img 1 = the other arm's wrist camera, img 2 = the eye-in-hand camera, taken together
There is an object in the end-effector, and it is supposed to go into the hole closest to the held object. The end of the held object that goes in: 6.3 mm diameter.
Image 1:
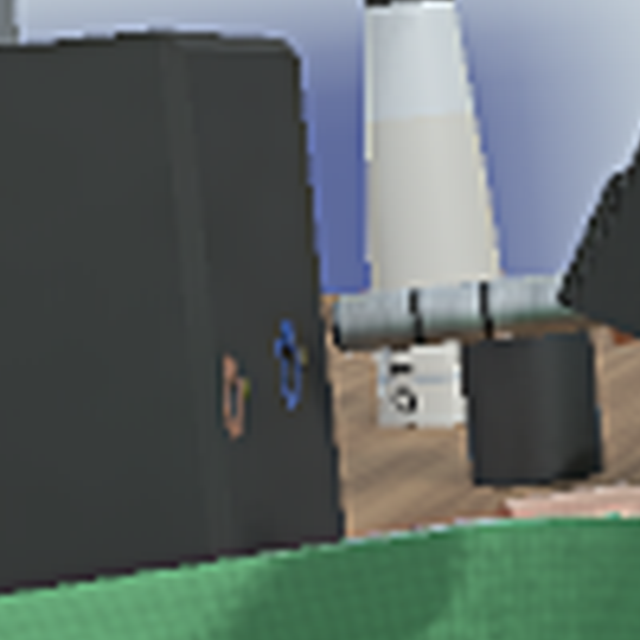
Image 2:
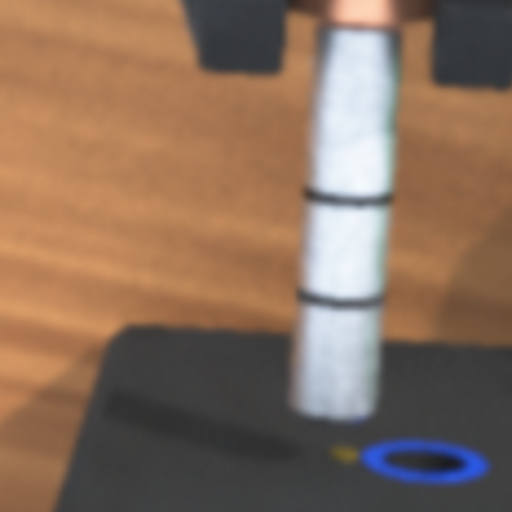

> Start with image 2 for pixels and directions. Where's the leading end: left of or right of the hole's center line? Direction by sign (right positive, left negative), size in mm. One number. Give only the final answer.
-7.1

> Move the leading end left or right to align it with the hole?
Right

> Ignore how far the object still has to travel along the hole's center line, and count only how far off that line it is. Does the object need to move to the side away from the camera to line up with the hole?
Yes

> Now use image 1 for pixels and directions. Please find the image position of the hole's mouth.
(288,364)

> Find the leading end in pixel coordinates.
(334,325)

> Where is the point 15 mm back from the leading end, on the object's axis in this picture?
(470,311)

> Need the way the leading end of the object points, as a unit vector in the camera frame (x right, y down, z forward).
[-0.98, 0.11, 0.13]

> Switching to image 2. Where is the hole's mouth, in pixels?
(424,461)

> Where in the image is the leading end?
(331,416)

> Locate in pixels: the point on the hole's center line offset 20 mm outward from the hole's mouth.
(445,202)

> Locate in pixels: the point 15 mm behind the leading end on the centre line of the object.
(345,219)

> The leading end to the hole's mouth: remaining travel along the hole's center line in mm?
4.0 mm

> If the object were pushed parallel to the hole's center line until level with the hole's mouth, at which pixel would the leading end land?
(327,467)

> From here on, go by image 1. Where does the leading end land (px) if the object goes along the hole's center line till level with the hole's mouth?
(298,328)

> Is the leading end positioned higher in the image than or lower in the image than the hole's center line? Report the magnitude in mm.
3.7 mm higher

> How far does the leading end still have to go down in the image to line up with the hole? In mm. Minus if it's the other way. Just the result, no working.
3.7
